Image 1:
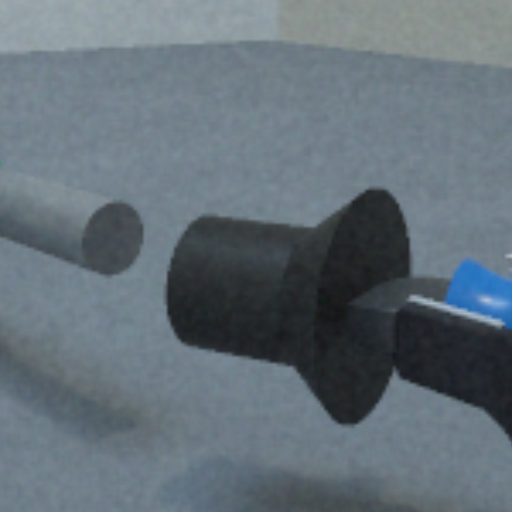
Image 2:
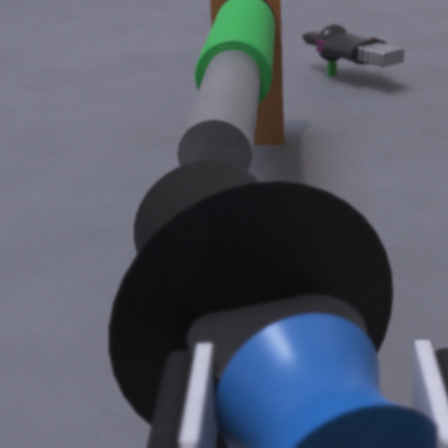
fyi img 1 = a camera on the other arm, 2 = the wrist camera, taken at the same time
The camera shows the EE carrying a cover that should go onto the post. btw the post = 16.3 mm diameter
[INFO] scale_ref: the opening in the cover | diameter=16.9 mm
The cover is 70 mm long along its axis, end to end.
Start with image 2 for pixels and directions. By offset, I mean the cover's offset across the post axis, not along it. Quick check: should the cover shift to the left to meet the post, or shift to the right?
It should shift to the left.
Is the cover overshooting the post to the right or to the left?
right
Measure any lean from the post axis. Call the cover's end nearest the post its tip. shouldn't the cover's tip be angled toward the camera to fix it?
yes
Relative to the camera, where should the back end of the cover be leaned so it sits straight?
Away from the camera
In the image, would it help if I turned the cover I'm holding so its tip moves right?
Yes
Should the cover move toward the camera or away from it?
toward
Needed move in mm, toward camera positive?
2.6 mm
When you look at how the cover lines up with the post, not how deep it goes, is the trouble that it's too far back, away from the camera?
Yes
